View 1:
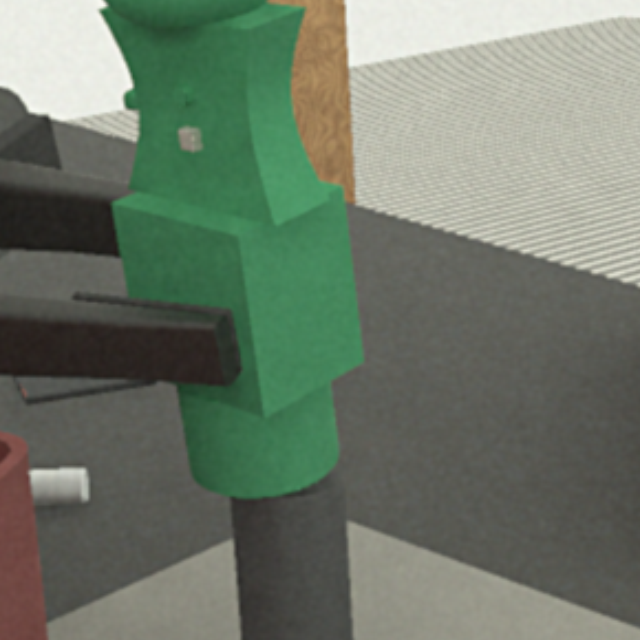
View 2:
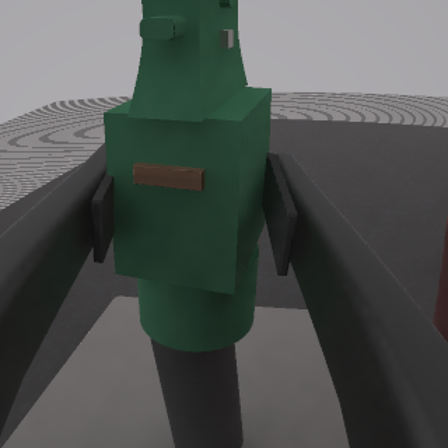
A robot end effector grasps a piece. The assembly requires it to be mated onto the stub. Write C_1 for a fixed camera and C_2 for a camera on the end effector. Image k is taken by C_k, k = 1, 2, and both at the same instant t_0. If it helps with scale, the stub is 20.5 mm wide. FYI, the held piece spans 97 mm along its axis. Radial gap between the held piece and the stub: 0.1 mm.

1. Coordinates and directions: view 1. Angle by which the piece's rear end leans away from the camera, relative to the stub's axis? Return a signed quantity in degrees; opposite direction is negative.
-6
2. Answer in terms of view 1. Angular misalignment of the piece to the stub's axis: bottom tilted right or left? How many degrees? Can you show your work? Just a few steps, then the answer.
Bottom at (264, 460)
50 mm back along its center line: (225, 196)
If it were straight, that would be at (245, 185)
The difference has a component of 19.9 px left
At about 5.99 px/mm, that's 19.9 / 5.99 = 3.3 mm
Its rear end leans asin(3.3 / 50) = 4° that way, so its bottom points right
Answer: right, 4°
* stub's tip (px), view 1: (286, 474)
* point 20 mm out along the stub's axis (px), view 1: (279, 367)
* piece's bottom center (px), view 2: (196, 316)
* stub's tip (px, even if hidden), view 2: (189, 319)
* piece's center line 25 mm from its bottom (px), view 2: (197, 218)
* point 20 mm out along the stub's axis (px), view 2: (178, 247)
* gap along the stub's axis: 3.0 mm
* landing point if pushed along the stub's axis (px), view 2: (198, 326)
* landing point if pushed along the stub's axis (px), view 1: (265, 476)
